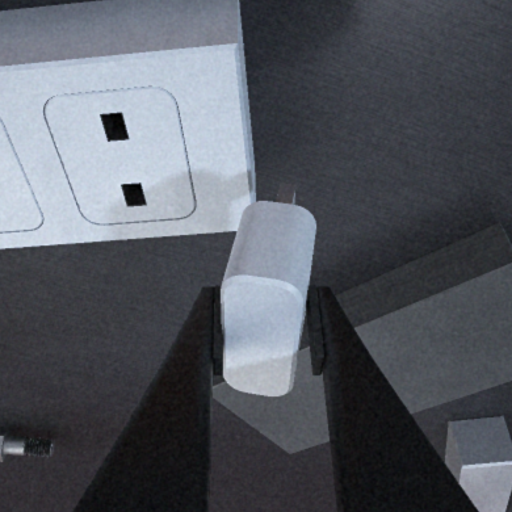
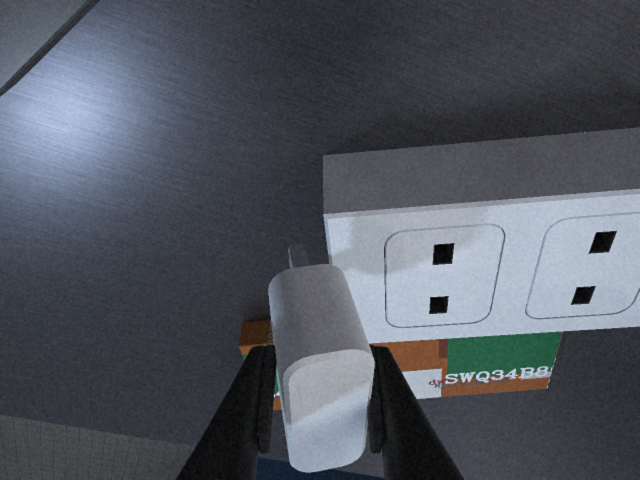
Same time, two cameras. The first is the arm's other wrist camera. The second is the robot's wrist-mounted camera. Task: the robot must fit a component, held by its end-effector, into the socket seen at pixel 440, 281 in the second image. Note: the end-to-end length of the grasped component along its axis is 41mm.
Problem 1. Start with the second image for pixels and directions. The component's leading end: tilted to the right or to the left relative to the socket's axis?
left
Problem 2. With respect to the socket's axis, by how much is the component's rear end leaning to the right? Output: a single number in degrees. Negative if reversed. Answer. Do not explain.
11
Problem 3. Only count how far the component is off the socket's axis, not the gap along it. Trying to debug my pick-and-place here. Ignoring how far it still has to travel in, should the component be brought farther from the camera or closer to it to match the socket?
Farther
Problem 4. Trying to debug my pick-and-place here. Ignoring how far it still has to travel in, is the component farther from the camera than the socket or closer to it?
Closer
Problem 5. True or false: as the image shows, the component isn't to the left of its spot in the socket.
False
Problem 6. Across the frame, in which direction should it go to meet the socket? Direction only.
right
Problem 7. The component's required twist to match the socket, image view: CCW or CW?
CCW
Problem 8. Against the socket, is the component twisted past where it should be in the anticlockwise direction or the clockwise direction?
clockwise
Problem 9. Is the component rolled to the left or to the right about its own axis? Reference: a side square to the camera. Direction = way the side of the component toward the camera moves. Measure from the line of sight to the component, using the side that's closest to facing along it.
right
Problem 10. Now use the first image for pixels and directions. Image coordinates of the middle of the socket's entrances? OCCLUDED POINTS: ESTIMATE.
(124, 162)
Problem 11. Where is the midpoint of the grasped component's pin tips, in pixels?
(285, 224)
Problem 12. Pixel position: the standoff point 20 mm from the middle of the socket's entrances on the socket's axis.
(115, 211)
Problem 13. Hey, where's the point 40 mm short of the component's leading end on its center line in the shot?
(259, 341)
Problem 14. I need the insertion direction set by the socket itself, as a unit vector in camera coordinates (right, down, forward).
[0.00, -0.75, 0.66]
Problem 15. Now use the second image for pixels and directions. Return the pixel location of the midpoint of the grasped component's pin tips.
(297, 284)
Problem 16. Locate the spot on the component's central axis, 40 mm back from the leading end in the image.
(328, 416)
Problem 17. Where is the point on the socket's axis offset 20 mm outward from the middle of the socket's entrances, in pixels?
(455, 332)
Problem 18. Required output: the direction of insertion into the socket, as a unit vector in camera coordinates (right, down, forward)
[0.00, -0.64, 0.77]
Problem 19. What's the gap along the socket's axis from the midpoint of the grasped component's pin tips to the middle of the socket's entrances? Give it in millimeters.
12.3 mm
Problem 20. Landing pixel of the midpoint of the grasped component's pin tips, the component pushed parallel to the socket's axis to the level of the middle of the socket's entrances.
(299, 253)
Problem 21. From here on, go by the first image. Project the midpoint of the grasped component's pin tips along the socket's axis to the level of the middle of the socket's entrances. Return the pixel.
(283, 195)
